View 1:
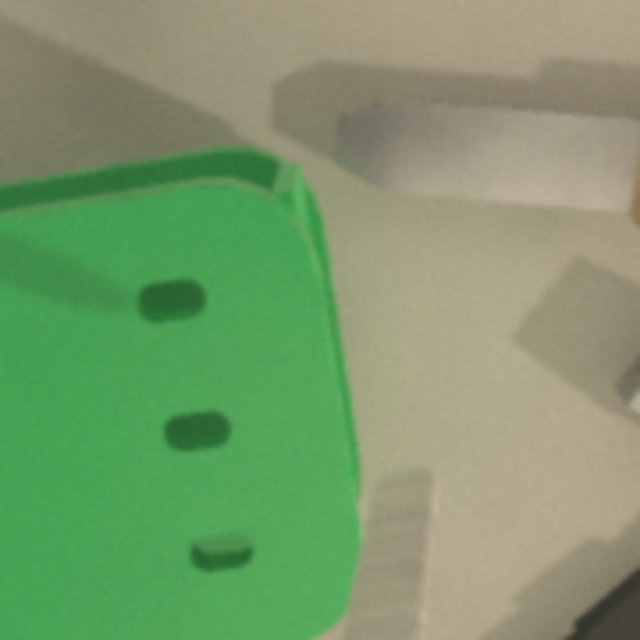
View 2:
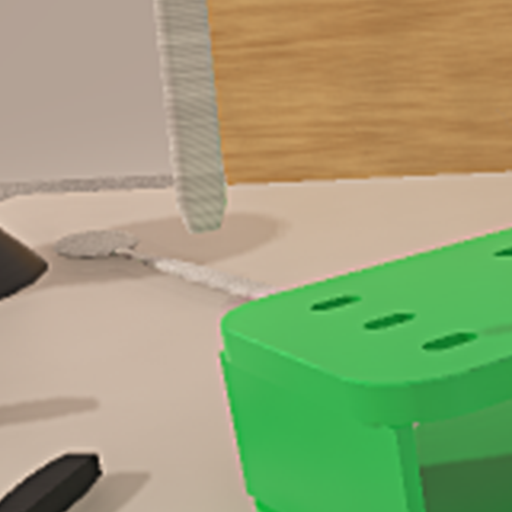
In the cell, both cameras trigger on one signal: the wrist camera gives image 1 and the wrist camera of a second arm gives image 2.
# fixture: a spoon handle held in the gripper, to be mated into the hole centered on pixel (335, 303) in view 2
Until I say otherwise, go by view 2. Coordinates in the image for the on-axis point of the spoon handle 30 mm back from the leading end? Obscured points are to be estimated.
(183, 29)
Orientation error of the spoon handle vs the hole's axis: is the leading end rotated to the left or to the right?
left
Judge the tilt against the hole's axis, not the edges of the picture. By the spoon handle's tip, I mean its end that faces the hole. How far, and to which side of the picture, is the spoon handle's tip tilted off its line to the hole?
5° to the left
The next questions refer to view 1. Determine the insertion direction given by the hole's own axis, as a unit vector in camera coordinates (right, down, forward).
[0.04, -0.38, 0.92]
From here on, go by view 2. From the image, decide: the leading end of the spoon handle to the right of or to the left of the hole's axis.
left
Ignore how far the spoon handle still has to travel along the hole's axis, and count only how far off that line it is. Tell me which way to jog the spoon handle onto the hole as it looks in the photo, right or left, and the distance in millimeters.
Right, 19 millimeters
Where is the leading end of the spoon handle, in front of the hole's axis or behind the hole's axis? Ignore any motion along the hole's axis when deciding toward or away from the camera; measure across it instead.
in front
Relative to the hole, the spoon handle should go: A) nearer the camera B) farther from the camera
B
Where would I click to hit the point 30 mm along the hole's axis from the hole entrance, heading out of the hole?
(307, 134)
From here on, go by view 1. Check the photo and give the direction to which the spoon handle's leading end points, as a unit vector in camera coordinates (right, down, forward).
[0.14, -0.40, 0.91]
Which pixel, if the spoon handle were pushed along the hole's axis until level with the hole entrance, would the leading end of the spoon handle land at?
(401, 421)
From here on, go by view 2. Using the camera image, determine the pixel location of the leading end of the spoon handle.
(204, 231)
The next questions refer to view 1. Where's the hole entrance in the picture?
(221, 552)
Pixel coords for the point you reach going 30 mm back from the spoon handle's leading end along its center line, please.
(391, 579)
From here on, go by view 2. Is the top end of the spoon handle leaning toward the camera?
No
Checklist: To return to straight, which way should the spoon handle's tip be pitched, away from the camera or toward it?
The tip should be pitched 3° away from the camera.
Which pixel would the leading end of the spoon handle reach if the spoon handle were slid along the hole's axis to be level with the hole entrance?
(230, 363)
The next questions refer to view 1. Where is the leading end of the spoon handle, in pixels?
(407, 475)
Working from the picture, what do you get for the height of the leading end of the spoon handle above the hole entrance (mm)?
22 mm
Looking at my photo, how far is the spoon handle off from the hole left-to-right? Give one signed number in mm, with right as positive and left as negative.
+24 mm
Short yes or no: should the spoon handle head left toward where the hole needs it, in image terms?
Yes
